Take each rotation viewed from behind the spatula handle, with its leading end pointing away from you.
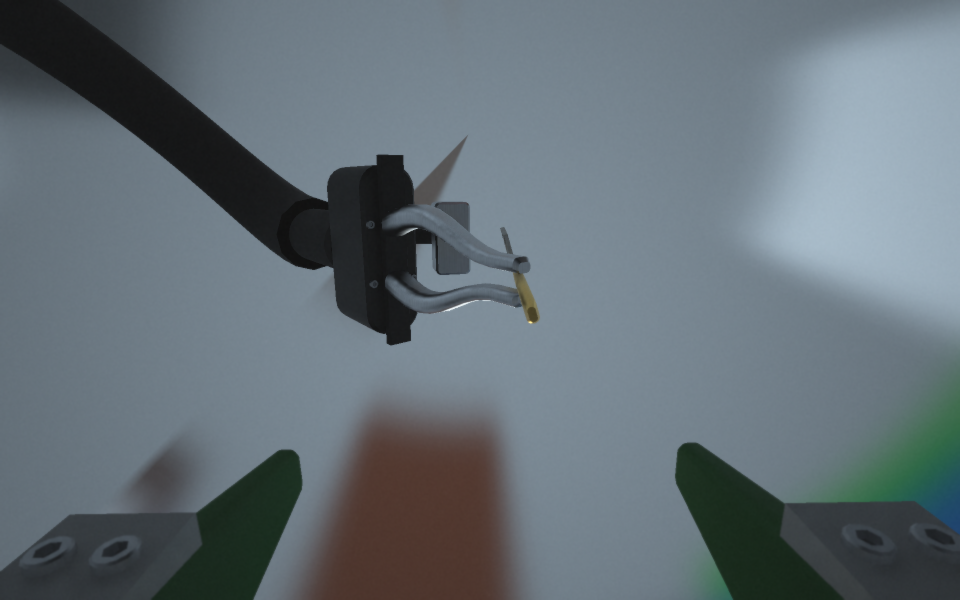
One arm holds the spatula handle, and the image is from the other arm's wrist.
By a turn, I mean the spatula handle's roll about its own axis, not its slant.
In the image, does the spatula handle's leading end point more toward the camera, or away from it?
toward

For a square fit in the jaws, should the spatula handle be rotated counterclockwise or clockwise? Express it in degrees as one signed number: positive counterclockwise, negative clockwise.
16
